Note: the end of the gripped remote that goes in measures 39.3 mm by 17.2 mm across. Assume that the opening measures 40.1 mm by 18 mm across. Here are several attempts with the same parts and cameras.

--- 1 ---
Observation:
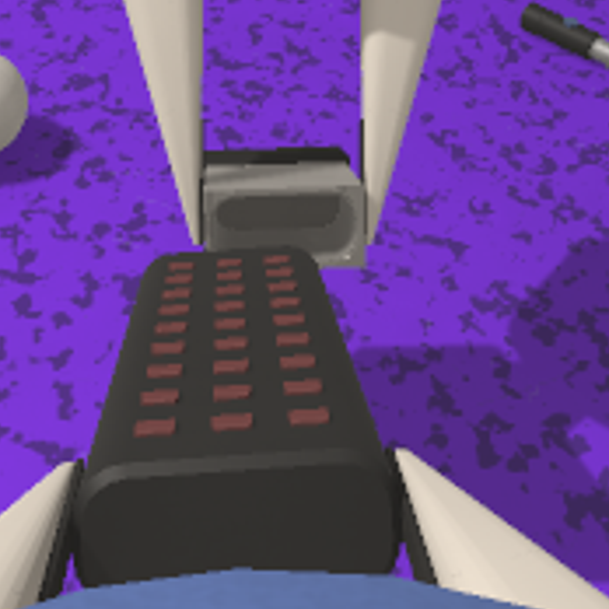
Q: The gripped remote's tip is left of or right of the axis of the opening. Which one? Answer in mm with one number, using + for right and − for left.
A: -15

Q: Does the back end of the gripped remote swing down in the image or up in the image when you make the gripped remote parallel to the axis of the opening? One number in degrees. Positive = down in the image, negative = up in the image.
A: 0.0

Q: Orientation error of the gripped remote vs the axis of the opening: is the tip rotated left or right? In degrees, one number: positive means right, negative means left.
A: 0.0

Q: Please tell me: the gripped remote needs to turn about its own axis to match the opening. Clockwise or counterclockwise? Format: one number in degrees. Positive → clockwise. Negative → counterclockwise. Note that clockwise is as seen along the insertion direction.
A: 1.7

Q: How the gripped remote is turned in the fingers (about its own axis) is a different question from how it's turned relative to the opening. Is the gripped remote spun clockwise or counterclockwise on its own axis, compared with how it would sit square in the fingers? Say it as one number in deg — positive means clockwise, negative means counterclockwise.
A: -1.8
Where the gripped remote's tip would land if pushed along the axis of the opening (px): (229, 229)

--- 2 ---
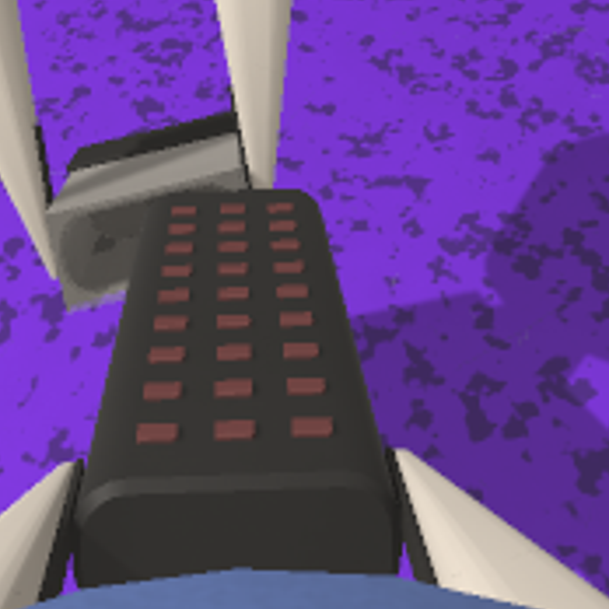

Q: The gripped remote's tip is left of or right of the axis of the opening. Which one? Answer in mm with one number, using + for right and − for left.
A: 18

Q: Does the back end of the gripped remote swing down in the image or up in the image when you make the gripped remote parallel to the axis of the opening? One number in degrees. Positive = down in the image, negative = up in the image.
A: -4.0

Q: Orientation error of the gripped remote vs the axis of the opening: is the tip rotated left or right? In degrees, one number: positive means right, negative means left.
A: 0.3

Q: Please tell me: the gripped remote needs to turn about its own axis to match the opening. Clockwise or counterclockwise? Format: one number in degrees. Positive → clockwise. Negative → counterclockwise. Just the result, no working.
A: -11.8

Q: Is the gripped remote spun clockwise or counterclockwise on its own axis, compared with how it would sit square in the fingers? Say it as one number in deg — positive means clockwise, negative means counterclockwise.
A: 0.0
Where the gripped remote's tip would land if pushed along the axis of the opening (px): (232, 223)

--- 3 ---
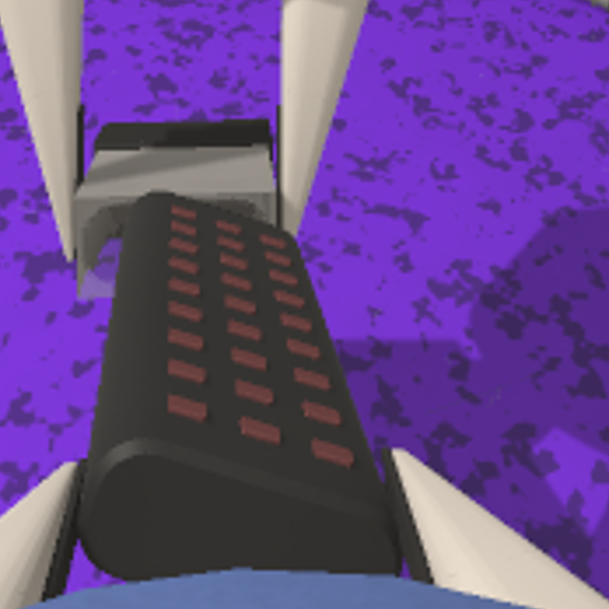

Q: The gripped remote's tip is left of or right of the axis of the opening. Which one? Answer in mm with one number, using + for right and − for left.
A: 8

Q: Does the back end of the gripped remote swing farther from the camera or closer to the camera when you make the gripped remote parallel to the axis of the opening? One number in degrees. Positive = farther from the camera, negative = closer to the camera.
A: 0.0

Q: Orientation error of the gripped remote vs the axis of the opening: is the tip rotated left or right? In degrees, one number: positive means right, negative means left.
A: -2.1

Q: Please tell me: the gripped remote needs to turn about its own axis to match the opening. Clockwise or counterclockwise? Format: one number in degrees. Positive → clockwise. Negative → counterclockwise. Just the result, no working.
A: -20.3

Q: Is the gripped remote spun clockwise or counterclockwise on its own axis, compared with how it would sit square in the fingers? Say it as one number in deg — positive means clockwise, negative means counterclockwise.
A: 20.3
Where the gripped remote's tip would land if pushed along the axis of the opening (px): (212, 243)

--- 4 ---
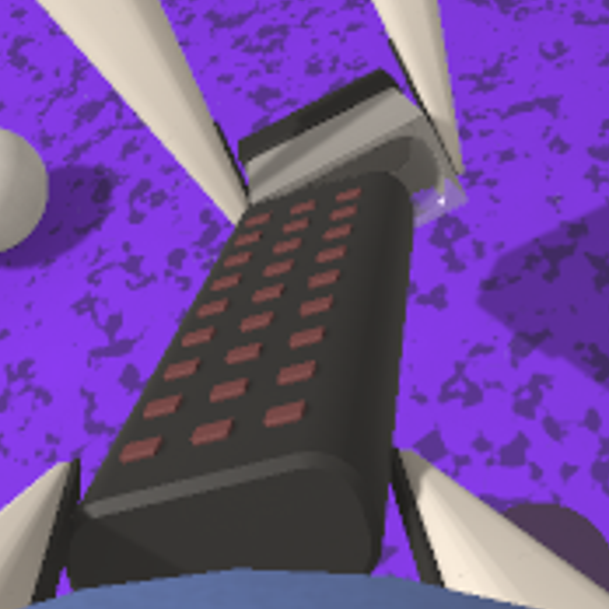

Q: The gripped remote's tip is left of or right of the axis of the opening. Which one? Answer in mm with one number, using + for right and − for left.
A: -9

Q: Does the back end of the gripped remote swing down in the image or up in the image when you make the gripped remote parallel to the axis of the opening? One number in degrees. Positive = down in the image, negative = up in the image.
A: -4.6

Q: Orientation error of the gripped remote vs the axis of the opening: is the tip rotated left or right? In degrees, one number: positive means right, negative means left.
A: 10.8

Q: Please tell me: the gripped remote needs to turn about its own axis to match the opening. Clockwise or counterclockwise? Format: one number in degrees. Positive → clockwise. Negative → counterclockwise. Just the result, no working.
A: -9.2

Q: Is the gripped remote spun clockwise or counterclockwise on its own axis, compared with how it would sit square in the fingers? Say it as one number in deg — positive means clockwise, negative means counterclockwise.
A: -16.8
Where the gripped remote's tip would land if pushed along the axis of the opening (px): (322, 214)
